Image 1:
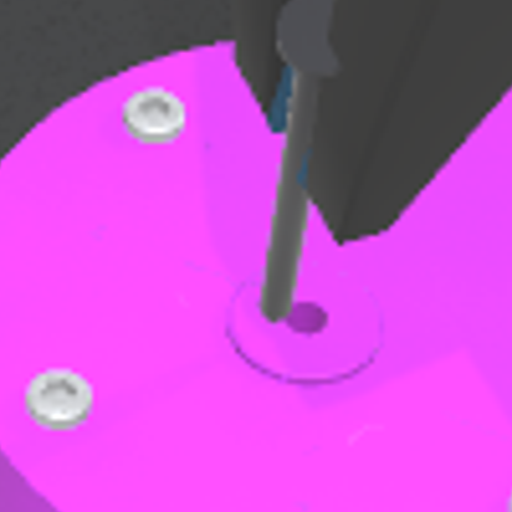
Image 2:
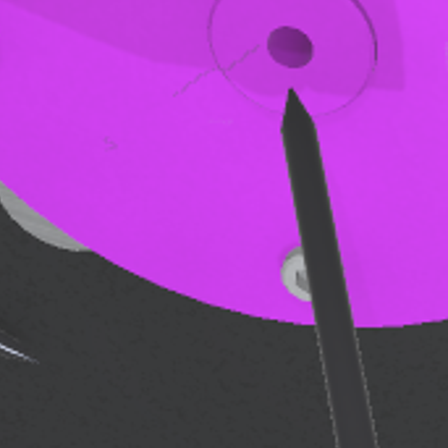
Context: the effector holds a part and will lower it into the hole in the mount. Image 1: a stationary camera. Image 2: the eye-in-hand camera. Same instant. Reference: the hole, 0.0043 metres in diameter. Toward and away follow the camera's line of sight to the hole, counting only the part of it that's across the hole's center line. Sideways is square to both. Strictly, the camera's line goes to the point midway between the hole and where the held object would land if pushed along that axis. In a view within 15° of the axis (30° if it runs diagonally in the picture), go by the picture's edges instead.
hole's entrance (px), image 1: [306, 317]
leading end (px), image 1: [273, 321]
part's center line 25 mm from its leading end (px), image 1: [288, 231]
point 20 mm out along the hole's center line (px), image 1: [331, 174]
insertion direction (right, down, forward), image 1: [-0.01, 0.56, 0.83]
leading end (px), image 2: [291, 89]
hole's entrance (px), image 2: [290, 47]
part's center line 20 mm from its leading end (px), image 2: [322, 259]
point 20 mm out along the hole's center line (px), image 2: [236, 179]
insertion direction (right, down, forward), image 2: [0.14, -0.71, 0.69]
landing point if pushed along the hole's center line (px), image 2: [293, 83]
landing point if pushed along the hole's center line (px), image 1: [271, 328]

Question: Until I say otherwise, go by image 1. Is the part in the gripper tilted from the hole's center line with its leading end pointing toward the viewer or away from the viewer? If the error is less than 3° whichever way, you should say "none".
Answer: away

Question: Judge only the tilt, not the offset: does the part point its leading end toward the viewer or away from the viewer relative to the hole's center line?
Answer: away

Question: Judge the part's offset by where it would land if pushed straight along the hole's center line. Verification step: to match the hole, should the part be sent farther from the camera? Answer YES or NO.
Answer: YES

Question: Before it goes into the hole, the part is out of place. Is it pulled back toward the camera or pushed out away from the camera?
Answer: Pulled back

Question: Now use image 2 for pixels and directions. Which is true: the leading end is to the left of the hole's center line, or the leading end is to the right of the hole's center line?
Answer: right

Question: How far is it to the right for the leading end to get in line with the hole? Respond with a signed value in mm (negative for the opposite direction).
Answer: -1.5
